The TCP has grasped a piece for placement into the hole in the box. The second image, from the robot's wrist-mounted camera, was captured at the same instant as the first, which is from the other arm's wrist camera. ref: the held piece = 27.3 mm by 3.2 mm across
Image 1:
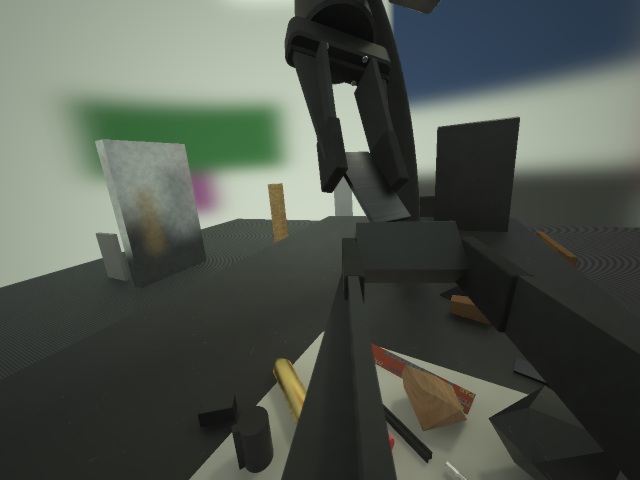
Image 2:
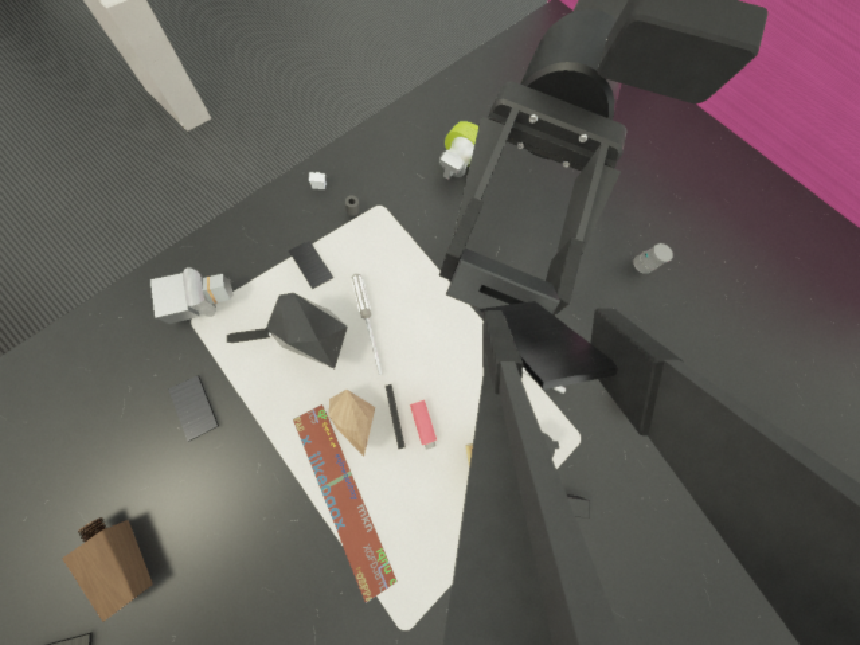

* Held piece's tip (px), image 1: [392, 221]
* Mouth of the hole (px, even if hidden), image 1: [395, 229]
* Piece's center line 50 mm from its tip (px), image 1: [353, 158]
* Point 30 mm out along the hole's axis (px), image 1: [388, 186]
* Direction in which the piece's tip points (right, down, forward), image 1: [0.38, 0.83, -0.41]
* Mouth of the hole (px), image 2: [507, 299]
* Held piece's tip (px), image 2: [507, 307]
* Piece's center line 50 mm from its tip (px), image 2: [573, 370]
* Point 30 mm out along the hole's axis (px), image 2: [509, 325]
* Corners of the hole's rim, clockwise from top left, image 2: [481, 284], [537, 307], [533, 314], [478, 291]
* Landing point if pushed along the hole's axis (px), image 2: [506, 303]
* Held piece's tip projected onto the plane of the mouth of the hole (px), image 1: [394, 231]

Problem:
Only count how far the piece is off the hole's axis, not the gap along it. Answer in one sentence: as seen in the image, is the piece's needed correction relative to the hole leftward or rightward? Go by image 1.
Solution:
Its needed correction is rightward.

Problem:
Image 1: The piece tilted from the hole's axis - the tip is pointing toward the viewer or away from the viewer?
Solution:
Away

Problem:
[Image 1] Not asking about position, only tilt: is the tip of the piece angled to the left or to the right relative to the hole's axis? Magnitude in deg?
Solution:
Right, 21°

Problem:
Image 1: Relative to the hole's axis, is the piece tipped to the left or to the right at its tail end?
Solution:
Left

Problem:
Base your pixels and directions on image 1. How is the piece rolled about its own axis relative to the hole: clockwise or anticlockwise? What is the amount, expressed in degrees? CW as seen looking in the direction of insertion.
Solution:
Anticlockwise, 23°

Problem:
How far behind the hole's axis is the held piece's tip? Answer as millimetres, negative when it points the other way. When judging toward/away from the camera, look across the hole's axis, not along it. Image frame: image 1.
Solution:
1.8
